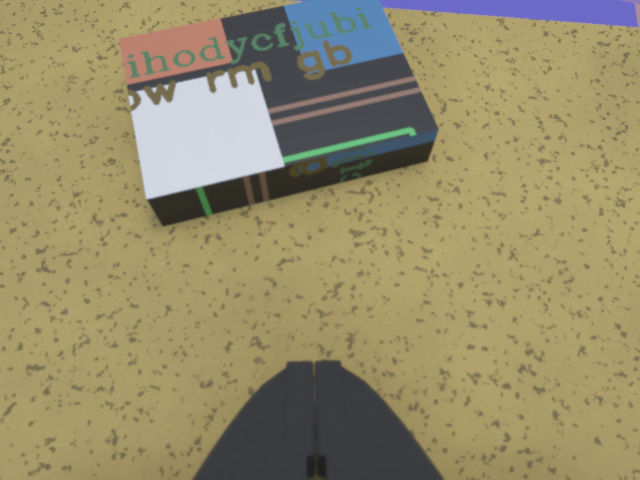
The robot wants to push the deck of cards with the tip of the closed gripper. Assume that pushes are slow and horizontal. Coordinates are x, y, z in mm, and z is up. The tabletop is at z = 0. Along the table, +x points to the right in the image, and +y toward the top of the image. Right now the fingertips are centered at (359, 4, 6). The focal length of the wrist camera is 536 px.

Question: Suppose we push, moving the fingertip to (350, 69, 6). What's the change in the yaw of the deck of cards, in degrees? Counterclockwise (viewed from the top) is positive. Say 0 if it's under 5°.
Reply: 0

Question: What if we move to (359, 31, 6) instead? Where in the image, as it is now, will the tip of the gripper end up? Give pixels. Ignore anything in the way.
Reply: (314, 268)
